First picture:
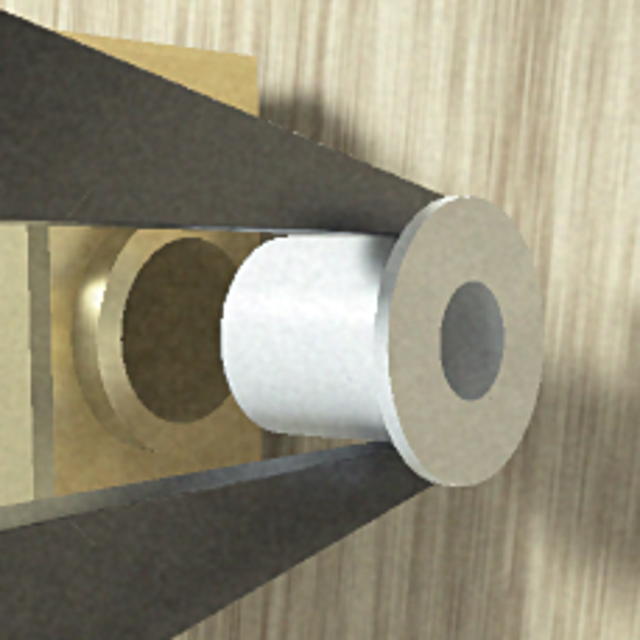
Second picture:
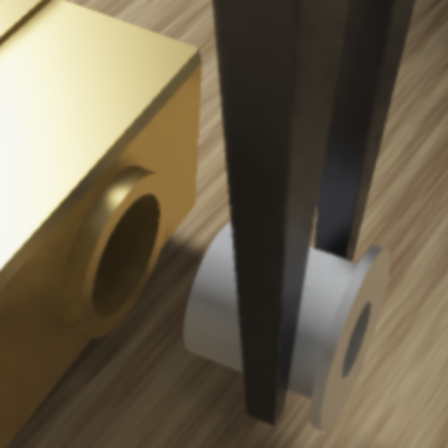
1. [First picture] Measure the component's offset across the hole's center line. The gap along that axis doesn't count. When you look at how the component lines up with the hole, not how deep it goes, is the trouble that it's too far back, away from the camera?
No
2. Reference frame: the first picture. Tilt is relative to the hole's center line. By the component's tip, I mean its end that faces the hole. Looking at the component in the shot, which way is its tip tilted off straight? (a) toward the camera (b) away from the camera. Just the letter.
b
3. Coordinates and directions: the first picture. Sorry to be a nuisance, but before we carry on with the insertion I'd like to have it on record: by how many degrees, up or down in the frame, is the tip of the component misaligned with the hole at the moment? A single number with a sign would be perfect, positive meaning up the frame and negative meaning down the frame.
-2°
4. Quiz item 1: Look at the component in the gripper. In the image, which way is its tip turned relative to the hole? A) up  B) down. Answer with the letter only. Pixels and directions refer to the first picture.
B
